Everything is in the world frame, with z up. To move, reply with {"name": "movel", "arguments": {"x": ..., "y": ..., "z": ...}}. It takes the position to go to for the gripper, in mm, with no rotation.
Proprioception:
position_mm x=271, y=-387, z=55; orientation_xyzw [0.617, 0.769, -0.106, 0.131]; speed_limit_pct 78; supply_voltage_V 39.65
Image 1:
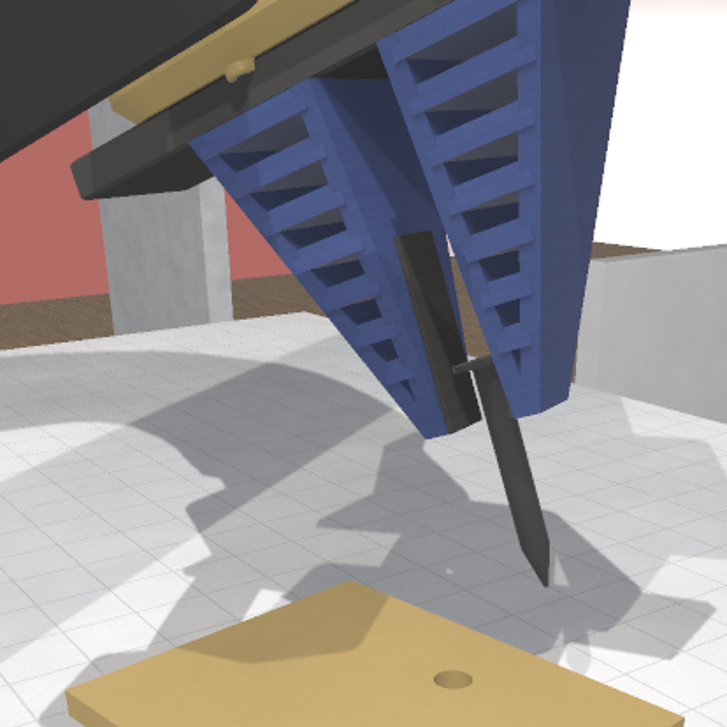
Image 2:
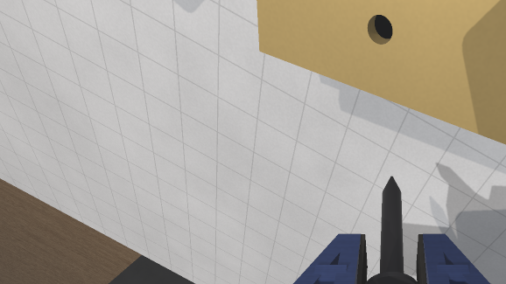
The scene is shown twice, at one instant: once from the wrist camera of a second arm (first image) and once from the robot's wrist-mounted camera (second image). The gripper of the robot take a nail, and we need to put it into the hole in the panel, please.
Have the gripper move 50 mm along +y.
{"name": "movel", "arguments": {"x": 271, "y": -337, "z": 55}}

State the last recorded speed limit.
78%

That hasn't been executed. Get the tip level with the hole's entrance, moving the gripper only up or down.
{"name": "movel", "arguments": {"x": 271, "y": -387, "z": 55}}
